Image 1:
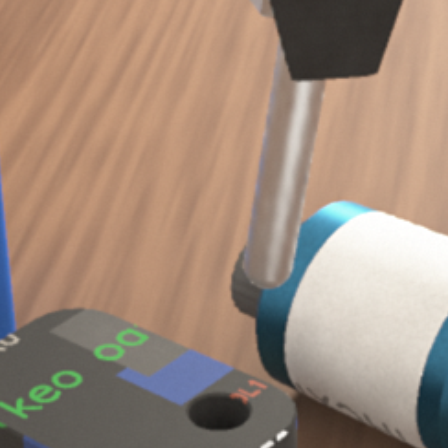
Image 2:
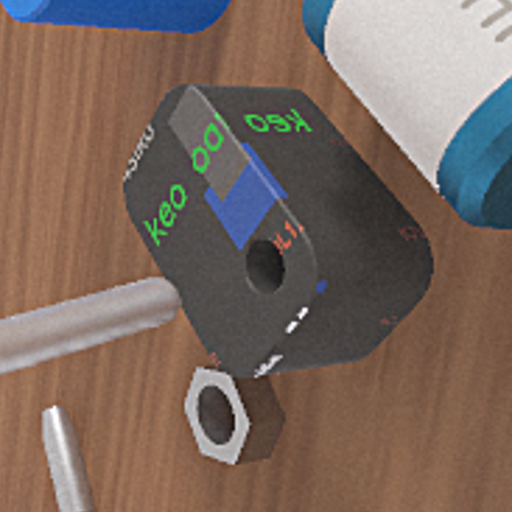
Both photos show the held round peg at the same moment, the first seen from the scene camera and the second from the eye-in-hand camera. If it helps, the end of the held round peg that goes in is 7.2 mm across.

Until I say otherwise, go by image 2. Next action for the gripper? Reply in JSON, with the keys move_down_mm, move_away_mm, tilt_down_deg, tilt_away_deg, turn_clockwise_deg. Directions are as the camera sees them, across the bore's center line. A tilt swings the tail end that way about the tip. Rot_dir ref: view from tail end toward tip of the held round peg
{"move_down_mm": -3.7, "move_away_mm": 6.6, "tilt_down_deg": -8, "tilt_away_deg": 6, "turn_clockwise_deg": 0}
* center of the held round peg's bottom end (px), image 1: [264, 283]
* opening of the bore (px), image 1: [219, 411]
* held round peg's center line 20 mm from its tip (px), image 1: [283, 173]
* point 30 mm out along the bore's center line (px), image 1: [214, 248]
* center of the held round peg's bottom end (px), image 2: [172, 296]
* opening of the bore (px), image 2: [262, 265]
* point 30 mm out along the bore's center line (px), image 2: [119, 276]
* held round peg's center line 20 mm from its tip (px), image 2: [73, 325]
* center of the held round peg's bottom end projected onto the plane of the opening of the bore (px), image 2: [292, 285]
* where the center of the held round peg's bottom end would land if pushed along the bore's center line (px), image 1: [265, 418]
